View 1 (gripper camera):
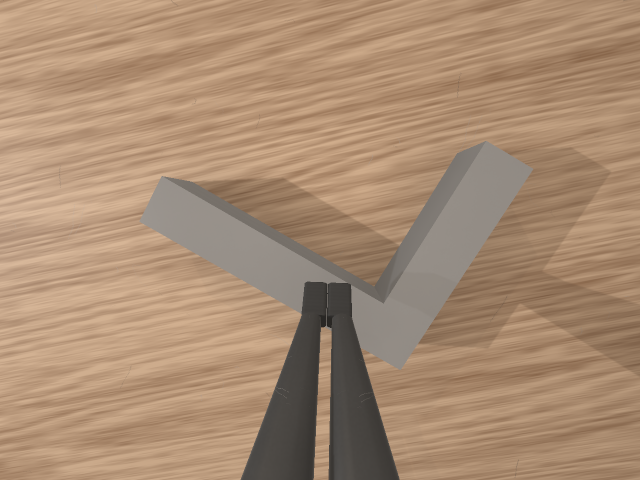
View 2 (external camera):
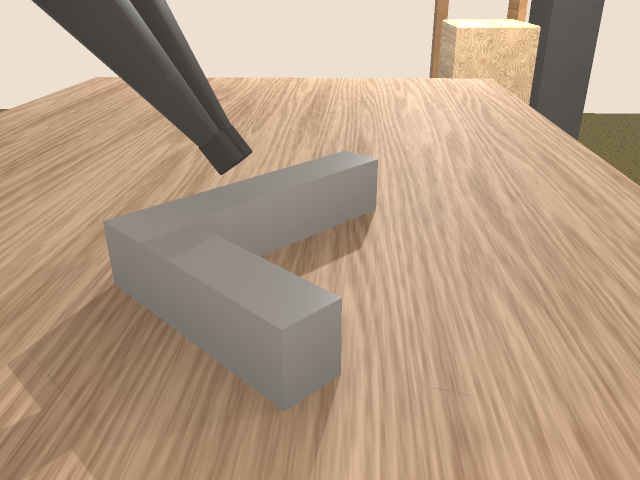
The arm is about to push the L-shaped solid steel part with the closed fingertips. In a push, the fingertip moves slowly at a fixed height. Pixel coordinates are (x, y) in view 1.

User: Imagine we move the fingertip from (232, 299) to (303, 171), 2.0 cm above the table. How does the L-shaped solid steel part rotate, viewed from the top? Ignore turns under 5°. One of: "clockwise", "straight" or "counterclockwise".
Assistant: clockwise
